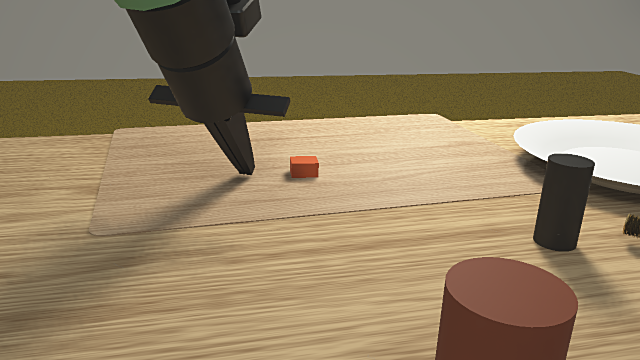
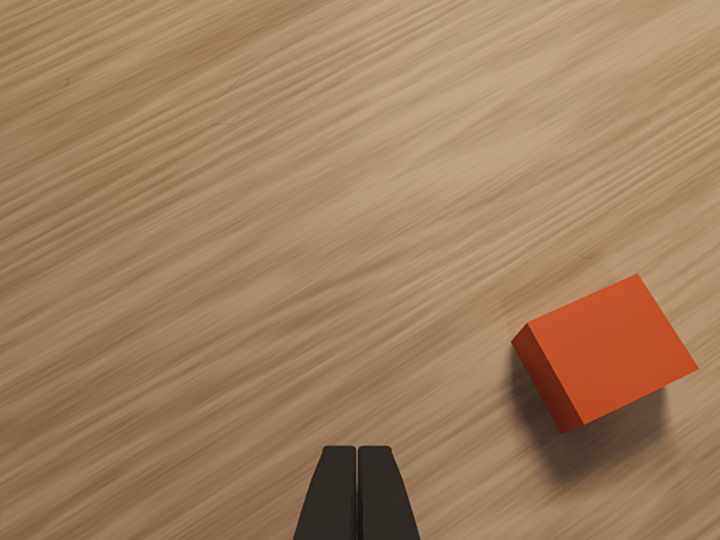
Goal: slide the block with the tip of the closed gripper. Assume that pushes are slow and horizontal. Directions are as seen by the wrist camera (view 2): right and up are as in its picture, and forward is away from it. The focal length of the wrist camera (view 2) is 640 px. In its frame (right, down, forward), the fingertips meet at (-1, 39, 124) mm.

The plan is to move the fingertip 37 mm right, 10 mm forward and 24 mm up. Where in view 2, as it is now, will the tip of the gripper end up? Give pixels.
(534, 340)

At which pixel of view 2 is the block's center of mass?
(599, 354)

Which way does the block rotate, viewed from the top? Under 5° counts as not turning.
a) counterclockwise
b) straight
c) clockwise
c

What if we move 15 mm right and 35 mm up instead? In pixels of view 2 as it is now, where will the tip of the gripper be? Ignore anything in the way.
(433, 288)
